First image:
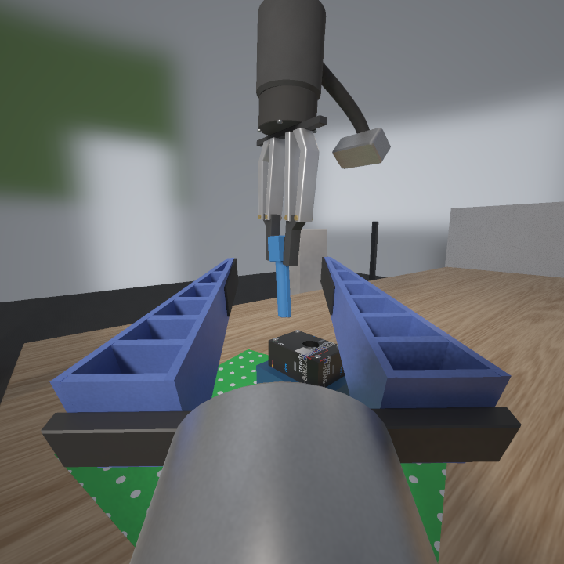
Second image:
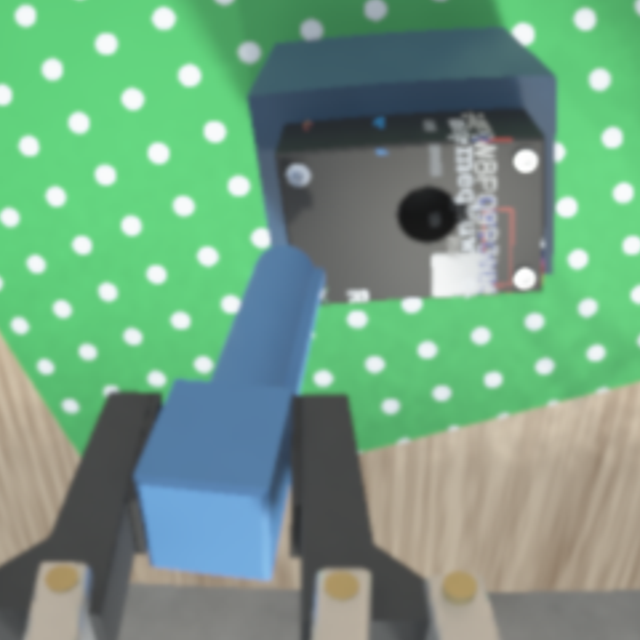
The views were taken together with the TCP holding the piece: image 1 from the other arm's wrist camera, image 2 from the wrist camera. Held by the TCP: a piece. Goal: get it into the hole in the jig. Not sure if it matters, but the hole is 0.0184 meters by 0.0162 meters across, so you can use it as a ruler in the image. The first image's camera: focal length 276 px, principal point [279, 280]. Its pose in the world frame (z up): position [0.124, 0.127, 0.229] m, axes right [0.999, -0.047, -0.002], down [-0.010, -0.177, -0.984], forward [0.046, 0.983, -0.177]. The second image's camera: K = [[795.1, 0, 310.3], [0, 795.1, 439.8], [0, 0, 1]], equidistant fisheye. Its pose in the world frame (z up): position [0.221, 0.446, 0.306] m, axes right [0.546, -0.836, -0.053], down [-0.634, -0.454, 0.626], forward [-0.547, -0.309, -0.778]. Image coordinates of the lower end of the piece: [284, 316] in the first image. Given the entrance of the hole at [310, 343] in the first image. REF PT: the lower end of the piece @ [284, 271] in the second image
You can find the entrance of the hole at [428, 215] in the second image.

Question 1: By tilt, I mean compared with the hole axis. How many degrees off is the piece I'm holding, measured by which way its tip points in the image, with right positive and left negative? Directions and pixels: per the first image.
3°

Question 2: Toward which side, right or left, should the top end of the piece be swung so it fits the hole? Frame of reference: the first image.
right

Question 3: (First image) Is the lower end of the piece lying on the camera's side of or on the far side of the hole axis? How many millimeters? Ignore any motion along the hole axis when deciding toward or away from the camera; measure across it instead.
Far side, 23 mm

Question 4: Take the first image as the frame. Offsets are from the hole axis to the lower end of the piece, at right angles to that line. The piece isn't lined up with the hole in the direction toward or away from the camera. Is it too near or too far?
Too far

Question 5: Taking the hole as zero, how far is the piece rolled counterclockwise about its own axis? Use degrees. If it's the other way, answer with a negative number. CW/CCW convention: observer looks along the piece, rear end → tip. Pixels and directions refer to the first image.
-8

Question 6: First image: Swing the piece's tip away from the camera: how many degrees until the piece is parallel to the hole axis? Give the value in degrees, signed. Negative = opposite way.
3

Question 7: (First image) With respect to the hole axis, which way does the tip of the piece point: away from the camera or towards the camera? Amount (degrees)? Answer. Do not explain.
Towards, 3°

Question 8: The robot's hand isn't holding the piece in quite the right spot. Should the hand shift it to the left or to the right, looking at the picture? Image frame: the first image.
It should shift it to the right.

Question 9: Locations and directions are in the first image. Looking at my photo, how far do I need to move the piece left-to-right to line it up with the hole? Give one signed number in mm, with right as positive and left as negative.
+27 mm

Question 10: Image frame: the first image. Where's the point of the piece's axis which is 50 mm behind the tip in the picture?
[282, 269]

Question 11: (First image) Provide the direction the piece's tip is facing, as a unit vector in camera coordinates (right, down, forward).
[0.05, 0.99, 0.13]

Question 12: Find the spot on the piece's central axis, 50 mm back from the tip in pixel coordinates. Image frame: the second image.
[245, 395]

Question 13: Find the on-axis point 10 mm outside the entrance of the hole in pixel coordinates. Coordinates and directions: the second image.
[431, 230]

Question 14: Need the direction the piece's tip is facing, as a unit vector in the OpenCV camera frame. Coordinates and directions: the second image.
[0.12, -0.63, 0.77]

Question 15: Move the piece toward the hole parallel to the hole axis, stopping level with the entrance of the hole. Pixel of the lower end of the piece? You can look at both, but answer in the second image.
[291, 234]

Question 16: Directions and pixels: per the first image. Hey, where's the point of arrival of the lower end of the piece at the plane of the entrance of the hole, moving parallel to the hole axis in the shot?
[284, 334]
